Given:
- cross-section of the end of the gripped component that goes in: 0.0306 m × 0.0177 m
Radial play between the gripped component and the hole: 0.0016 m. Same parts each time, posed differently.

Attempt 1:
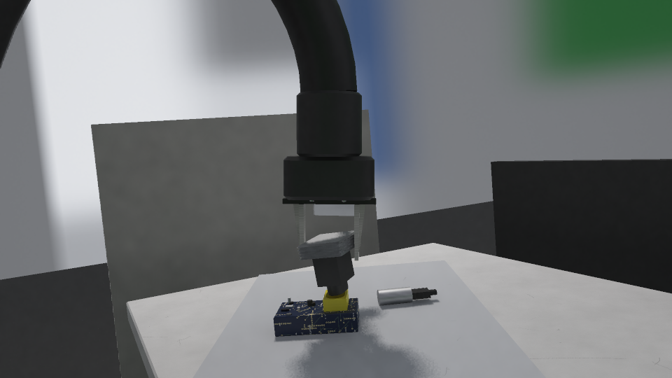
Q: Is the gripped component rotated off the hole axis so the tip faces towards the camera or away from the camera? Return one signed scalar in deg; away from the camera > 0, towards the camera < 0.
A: -0.1
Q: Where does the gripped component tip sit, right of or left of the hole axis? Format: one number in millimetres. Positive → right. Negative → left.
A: 3.4
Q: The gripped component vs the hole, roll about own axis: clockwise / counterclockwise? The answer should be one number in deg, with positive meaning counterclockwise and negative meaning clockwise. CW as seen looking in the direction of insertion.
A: -20.4
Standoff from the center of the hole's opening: 2.2 mm

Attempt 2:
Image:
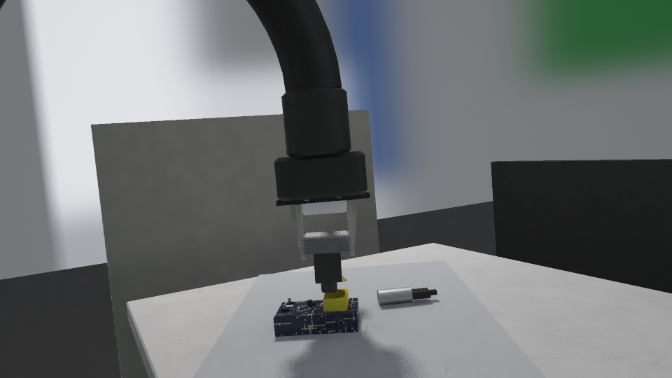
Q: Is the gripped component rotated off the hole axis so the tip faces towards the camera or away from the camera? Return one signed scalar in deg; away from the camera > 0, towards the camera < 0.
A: -1.6
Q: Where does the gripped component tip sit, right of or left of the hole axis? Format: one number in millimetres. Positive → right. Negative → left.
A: -6.4
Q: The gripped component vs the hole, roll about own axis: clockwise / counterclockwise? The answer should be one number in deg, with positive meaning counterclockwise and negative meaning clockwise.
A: 4.3
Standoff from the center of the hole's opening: 4.9 mm

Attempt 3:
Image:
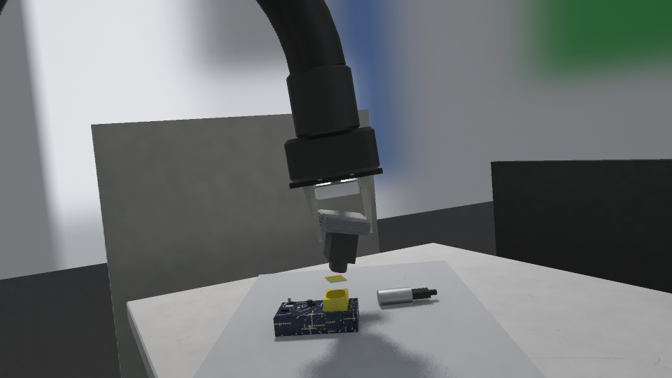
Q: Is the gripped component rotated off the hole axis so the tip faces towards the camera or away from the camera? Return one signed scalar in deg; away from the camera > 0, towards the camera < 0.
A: 1.1
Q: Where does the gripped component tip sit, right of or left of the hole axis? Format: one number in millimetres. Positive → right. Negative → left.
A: 4.3
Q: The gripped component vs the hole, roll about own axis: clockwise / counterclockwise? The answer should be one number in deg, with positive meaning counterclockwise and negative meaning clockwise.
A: 14.1
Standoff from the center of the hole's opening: 26.9 mm
